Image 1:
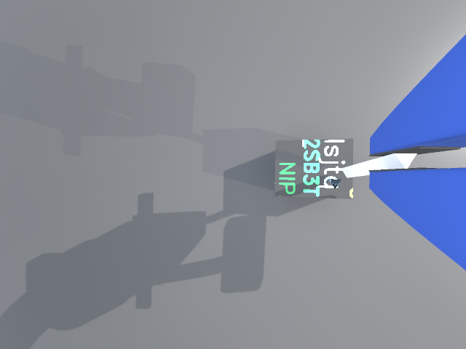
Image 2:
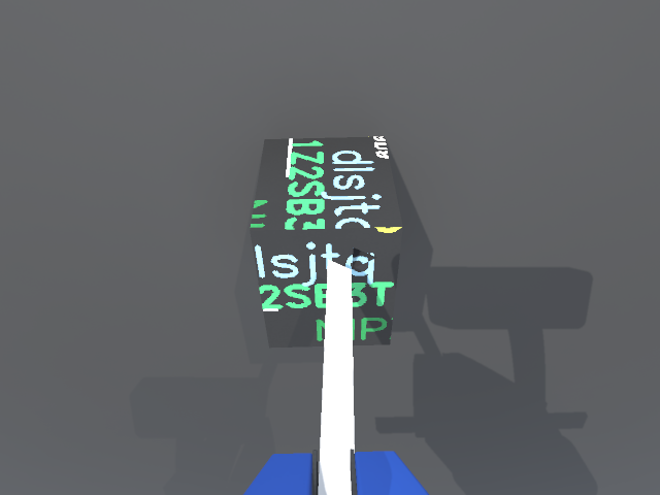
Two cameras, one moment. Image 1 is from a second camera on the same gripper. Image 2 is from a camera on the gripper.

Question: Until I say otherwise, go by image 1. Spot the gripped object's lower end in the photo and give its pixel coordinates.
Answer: (346, 171)
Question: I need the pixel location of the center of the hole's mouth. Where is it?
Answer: (335, 182)
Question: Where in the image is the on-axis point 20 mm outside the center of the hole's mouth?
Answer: (340, 183)
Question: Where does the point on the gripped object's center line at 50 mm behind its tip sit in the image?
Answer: (382, 164)
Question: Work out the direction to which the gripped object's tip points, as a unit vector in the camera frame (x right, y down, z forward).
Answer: [0.20, 0.05, 0.98]
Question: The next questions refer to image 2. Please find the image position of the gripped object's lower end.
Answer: (335, 269)
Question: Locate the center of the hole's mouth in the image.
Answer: (361, 257)
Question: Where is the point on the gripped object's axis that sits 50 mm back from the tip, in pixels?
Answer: (332, 437)
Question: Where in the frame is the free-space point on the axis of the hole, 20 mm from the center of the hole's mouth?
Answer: (366, 309)
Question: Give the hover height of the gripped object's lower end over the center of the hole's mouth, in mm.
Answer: 10.4 mm
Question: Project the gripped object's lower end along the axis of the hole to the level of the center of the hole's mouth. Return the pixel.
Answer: (334, 244)
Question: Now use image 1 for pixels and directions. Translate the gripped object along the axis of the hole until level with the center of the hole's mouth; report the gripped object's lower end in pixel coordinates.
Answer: (343, 172)
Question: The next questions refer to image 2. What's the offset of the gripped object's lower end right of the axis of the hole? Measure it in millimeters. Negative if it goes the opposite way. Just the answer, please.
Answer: -7.4
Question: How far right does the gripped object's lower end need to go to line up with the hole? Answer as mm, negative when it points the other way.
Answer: 7.4
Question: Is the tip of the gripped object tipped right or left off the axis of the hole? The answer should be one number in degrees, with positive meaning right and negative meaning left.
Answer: 2
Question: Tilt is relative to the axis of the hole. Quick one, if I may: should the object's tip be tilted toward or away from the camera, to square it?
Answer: Toward
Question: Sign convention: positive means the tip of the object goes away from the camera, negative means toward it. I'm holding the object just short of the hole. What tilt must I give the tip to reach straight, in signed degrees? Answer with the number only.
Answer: -4
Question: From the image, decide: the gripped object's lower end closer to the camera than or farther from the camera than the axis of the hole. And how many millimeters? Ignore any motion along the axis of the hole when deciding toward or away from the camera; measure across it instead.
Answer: Closer, 5.9 mm
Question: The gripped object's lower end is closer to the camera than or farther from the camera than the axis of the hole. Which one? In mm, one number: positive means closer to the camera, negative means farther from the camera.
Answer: 5.9
